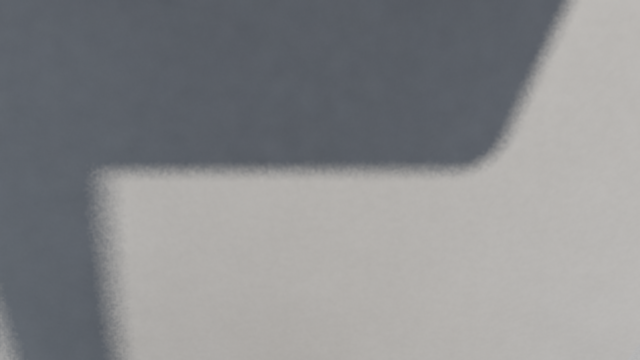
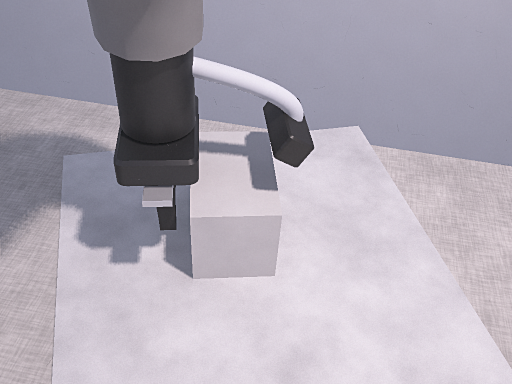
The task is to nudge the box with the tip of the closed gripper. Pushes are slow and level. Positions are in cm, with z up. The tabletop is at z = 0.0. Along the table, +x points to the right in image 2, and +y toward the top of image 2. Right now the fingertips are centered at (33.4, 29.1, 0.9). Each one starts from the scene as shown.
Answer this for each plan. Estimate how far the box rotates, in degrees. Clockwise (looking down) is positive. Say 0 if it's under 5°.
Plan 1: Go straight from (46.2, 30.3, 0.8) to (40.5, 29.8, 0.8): 0
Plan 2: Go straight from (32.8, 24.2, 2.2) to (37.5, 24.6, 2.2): -15
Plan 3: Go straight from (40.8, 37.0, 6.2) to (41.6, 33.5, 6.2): 9
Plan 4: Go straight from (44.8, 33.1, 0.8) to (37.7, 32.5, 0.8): -39
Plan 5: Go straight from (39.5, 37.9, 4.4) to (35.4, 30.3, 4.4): -31
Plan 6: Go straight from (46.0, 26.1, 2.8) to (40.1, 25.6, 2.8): 26
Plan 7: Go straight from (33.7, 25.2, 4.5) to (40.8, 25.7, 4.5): -38
